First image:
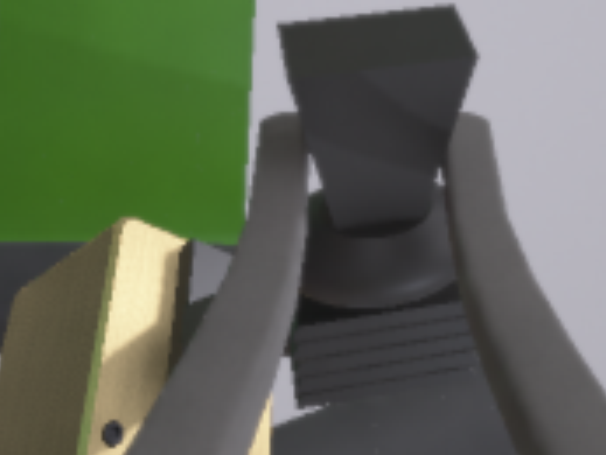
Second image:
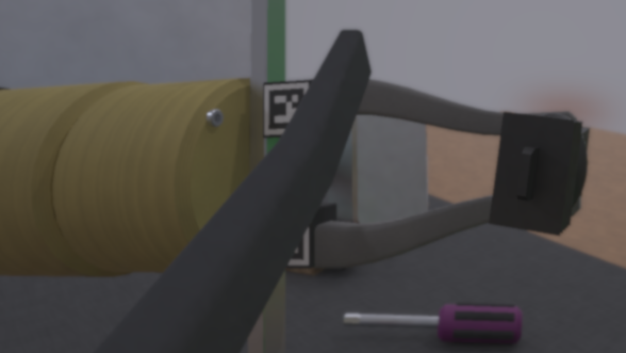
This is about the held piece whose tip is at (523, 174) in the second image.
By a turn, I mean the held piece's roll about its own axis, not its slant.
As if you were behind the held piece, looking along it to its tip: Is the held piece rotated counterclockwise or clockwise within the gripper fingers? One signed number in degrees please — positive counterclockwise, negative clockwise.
+10
